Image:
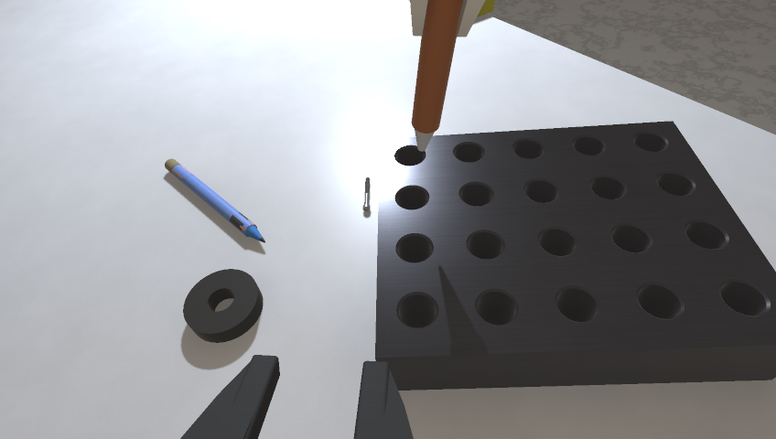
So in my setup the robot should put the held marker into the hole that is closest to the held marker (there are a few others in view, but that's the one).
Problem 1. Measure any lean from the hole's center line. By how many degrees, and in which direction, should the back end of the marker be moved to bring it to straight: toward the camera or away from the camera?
9°, away from the camera
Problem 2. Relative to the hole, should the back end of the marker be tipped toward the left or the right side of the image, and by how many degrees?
Toward the left side, 7 degrees
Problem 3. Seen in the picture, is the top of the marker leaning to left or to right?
right
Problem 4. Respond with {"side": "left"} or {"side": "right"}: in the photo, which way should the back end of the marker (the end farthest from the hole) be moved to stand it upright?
{"side": "left"}
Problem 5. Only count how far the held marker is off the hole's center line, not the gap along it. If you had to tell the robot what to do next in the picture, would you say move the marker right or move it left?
I'd say move it left.
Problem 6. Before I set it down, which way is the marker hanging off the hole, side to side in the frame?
Right
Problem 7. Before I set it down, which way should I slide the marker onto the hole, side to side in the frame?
Left
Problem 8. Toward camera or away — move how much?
2.5 mm away from the camera.
